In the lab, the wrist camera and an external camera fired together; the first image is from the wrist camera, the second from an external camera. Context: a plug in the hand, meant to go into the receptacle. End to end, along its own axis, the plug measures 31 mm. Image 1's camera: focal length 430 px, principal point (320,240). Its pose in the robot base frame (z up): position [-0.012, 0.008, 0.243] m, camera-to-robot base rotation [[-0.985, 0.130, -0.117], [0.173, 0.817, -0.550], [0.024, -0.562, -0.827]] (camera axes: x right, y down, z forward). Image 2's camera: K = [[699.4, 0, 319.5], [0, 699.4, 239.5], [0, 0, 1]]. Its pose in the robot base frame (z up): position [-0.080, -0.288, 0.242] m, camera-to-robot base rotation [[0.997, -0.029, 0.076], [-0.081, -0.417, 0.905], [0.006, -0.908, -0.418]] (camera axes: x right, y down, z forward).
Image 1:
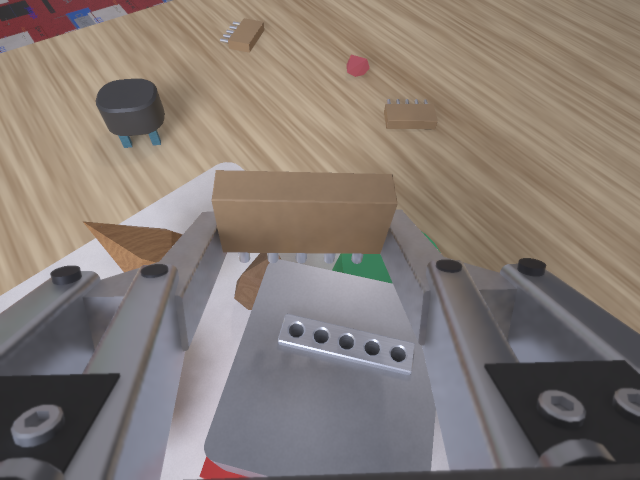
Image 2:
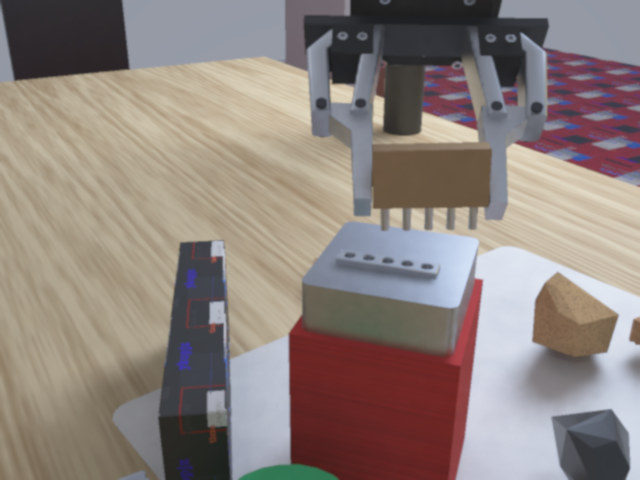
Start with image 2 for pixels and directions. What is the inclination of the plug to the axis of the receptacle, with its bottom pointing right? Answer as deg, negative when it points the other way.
3

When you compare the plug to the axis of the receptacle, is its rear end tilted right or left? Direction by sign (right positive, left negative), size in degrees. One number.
-3

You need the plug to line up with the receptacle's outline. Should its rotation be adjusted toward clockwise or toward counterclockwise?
It should be adjusted toward clockwise.

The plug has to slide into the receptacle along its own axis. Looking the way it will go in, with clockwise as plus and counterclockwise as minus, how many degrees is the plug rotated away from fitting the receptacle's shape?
-15°

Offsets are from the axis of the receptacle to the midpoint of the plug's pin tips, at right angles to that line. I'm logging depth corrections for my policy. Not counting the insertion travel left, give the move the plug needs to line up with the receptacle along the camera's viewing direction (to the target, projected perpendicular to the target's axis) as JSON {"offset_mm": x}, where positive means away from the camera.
{"offset_mm": 15.6}

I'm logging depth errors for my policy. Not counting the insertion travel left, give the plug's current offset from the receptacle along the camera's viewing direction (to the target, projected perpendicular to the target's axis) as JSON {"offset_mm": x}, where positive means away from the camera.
{"offset_mm": -15.6}
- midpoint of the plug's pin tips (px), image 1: (301,258)
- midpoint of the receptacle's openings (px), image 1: (346,341)
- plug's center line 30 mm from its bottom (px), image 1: (305,190)
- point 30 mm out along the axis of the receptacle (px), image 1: (355,297)
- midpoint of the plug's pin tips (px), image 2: (428,228)
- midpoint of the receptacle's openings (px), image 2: (387,260)
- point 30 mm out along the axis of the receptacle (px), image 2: (391,190)
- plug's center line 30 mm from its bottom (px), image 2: (430,150)
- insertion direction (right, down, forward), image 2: [-0.01, 0.91, 0.42]
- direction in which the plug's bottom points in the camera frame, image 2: [0.04, 0.91, 0.41]
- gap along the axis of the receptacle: 21.7 mm
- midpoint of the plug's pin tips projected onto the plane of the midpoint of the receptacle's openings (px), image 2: (424,281)
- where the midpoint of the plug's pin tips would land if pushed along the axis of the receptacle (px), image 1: (302,293)
